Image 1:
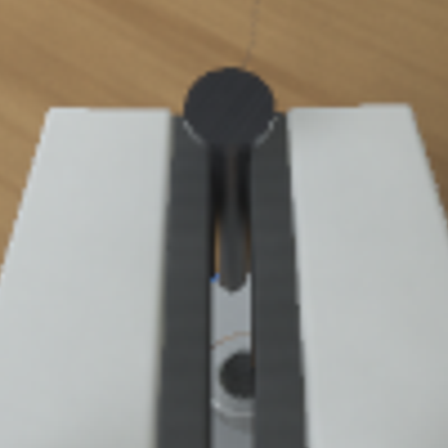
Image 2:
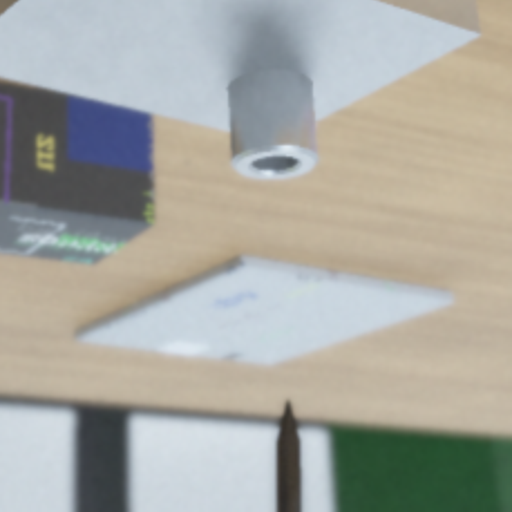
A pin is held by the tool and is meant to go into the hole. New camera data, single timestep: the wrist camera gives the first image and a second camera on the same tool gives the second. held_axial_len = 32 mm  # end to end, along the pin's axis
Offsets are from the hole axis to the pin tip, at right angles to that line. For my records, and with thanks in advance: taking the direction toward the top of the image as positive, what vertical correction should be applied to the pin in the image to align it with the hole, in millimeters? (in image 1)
-2.2 mm
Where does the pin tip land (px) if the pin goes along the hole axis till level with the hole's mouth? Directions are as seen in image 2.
(273, 173)
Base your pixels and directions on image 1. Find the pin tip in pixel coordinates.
(232, 291)
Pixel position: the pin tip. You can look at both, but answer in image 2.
(288, 399)
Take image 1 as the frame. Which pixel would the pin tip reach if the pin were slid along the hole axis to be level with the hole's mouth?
(246, 351)
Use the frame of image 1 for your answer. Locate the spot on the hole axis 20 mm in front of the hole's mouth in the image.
(232, 322)
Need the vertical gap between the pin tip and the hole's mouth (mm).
21.5
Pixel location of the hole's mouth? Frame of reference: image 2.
(275, 165)
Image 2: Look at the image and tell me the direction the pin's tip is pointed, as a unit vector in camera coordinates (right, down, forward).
[0.02, -0.91, 0.41]
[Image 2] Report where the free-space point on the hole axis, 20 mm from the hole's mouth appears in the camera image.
(289, 377)
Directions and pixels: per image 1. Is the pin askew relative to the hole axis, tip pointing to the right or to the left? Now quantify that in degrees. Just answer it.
3° left
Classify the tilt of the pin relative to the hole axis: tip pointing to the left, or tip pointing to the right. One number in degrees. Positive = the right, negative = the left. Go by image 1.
-3
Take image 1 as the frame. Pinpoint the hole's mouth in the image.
(245, 373)
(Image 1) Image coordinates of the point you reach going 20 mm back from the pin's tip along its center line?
(230, 192)
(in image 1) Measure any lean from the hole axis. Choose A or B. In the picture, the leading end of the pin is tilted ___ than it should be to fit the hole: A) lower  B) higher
A
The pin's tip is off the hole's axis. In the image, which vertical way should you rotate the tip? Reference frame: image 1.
Up
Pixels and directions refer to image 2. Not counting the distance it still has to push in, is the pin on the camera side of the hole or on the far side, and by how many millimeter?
On the far side, 2.2 mm.
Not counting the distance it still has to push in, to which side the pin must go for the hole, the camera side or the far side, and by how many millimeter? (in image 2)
To the camera side, 2.2 mm.
